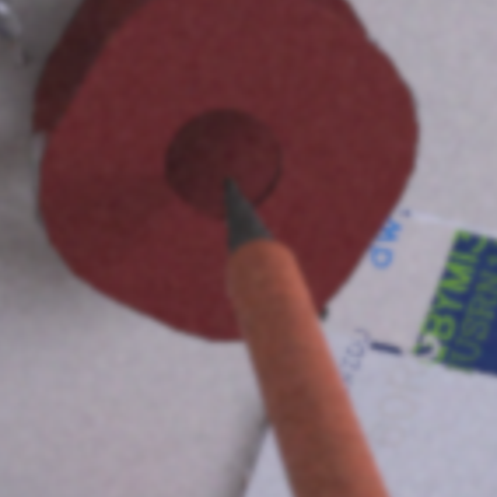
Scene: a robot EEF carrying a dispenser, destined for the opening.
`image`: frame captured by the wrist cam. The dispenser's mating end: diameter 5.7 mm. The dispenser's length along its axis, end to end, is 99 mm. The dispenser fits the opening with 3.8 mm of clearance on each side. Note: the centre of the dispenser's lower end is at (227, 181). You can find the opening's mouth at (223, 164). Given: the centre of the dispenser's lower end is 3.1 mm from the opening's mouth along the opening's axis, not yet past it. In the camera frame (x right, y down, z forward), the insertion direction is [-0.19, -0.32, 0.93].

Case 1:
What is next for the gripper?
It's lined up and straight, so guide it straight in.

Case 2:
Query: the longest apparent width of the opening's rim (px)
120

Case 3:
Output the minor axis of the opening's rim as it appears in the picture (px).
110

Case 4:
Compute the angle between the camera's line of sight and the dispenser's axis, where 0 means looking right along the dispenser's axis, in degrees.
22

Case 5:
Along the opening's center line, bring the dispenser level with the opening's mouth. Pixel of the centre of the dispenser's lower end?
(224, 171)

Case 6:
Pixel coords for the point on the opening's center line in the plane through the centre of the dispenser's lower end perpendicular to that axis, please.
(227, 174)
